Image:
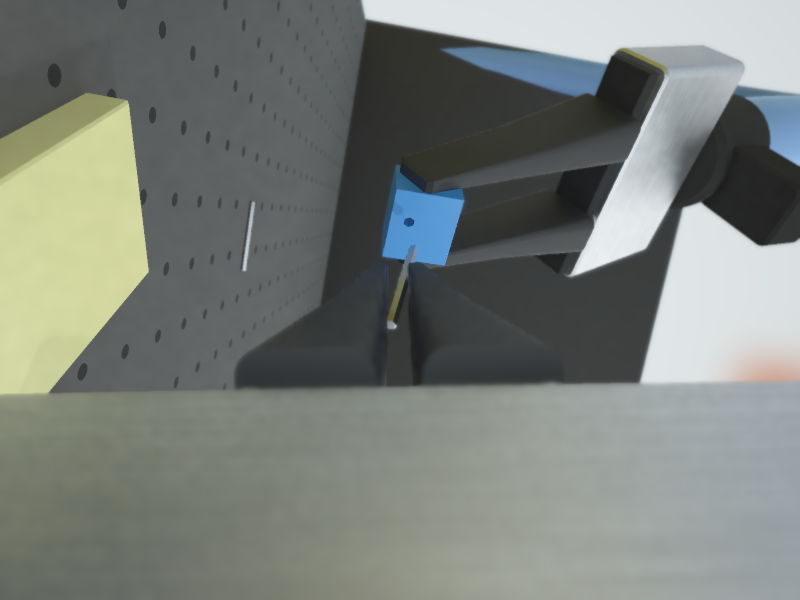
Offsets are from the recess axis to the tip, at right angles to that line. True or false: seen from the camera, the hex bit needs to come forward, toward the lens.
True
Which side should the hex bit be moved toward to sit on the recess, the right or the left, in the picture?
left
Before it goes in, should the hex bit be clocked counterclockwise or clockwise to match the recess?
counterclockwise
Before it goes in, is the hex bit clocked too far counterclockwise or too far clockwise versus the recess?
clockwise
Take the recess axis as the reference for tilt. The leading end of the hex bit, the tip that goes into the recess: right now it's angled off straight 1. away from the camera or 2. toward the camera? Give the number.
1
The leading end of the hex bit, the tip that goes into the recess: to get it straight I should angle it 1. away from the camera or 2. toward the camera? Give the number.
2
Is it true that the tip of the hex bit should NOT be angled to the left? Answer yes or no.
no
